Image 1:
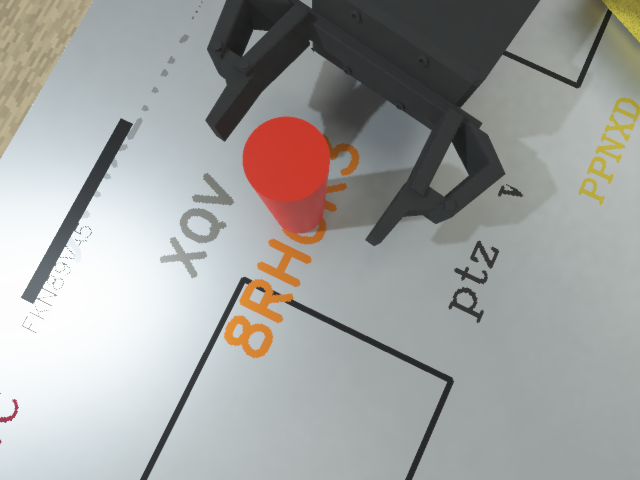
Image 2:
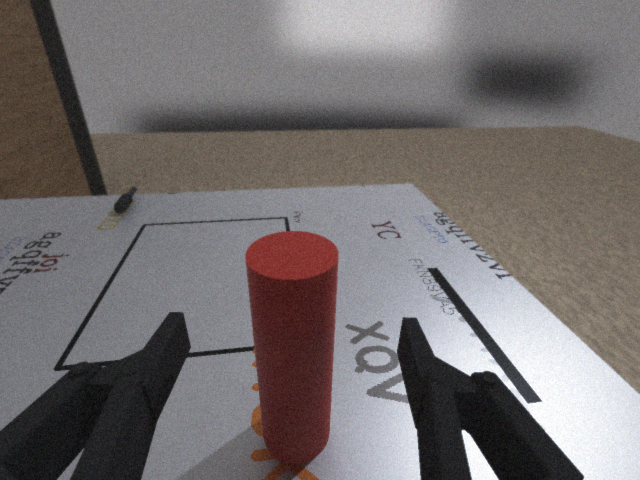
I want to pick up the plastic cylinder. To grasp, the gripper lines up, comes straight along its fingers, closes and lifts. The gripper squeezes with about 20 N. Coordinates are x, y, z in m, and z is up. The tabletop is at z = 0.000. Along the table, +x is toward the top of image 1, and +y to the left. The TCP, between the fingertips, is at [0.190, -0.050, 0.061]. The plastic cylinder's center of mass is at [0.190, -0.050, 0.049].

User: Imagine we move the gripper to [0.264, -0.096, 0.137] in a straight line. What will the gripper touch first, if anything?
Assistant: Nothing
